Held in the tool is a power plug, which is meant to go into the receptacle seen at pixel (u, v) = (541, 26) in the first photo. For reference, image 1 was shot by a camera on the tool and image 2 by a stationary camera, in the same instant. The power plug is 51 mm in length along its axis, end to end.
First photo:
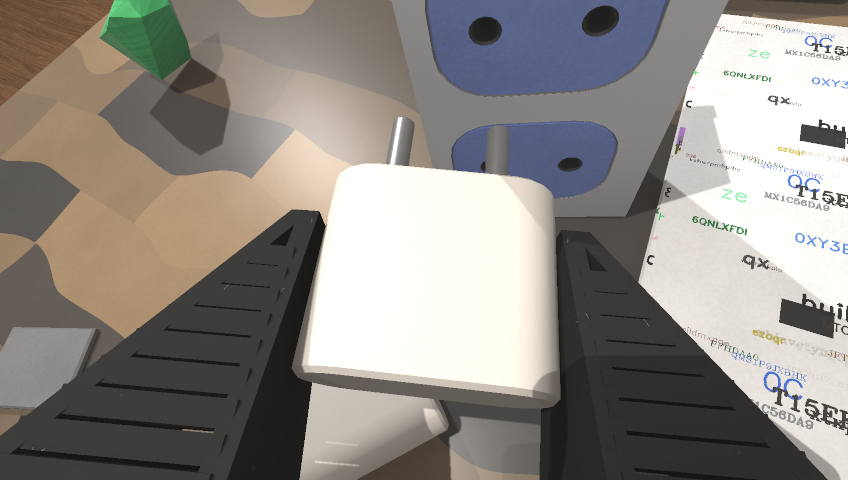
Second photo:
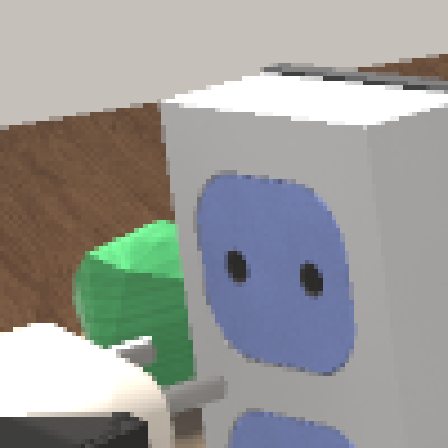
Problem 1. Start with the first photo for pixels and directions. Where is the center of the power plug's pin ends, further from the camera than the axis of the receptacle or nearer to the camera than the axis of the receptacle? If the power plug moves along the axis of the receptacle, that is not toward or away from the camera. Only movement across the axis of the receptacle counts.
further
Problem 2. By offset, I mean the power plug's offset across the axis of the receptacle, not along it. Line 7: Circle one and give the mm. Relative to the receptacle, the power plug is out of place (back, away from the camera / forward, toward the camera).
Back, away from the camera, 16.1 mm
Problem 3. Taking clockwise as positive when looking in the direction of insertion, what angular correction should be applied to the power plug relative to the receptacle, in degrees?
-10°
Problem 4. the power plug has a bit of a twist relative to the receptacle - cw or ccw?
cw
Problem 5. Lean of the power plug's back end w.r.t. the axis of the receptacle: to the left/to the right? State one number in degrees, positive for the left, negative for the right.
1
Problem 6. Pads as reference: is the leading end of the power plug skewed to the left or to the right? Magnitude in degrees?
right, 1°
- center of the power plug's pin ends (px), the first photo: (451,126)
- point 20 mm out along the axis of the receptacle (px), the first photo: (545,115)
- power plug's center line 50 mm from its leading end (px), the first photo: (424,384)
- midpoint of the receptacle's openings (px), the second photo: (273,273)
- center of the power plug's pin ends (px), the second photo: (184,366)
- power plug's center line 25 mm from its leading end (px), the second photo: (53,408)
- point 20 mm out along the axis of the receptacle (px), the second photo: (170,305)
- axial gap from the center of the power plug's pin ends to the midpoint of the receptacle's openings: 7.4 mm
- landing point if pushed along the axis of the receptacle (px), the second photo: (221,354)
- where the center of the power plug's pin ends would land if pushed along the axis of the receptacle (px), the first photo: (453,99)
